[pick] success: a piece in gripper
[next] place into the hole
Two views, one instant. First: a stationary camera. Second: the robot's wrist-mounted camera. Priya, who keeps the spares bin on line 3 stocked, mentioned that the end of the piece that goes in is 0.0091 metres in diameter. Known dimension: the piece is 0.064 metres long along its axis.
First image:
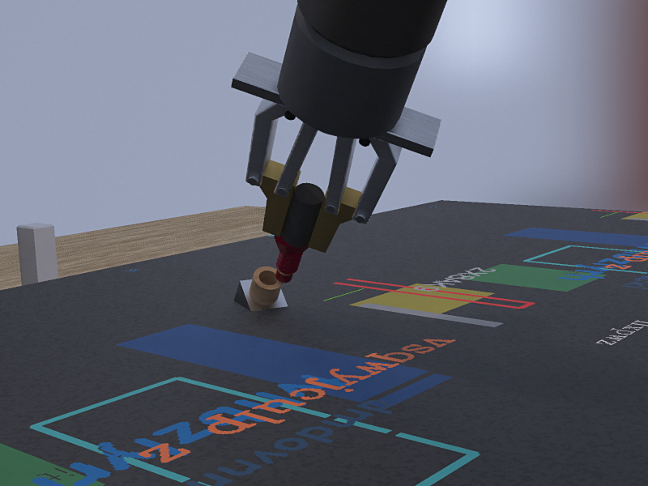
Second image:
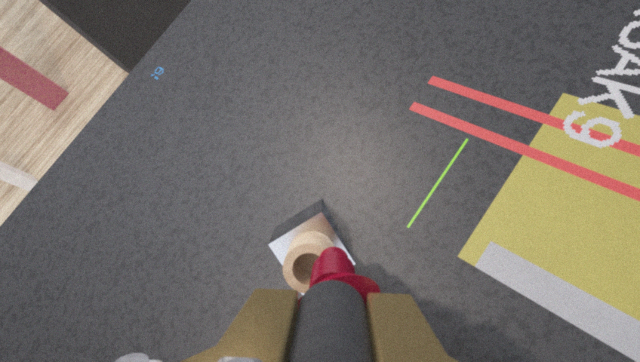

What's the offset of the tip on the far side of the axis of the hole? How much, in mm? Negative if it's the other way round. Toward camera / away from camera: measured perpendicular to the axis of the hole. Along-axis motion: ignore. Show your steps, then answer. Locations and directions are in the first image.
The first image: tip at [283, 276], hole at [268, 277]
The second image: tip at [333, 260], hole at [309, 269]
Let g be the gap along the axis, d the offset away from the first image's camera, and s the offset to the right in the first image
s ≈ 7.7 mm
In the first image it looks 2.8 mm out along the axis: 0.67 g + 0.74 d - 0.01 s = 2.8
In the second image it looks -3.8 mm out along the axis: 0.37 g - 0.91 d - 0.2 s = -3.8
Solving: g = 1.1 mm, d = 2.9 mm
So: 2.9
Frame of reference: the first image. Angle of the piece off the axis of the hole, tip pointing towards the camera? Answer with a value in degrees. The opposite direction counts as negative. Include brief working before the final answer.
If it were straight, the piece would be seen about 42° from end-on
It's seen about 42° from end-on
Its tail end leans 42 - 42 = 0°
So: 0
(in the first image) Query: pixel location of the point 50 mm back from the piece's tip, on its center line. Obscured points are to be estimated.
[303, 213]
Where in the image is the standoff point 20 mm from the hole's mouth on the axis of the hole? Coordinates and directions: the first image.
[275, 253]
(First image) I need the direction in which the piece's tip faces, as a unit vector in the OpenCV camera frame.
[-0.23, 0.67, 0.71]
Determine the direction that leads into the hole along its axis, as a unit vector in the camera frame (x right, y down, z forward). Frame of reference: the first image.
[-0.23, 0.67, 0.71]
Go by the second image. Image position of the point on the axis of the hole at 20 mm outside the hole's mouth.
[303, 297]
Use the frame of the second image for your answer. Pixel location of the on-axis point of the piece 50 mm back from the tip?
[330, 357]
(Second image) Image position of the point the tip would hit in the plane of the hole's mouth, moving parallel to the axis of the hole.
[333, 259]
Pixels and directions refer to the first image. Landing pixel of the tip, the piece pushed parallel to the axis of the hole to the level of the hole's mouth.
[283, 278]
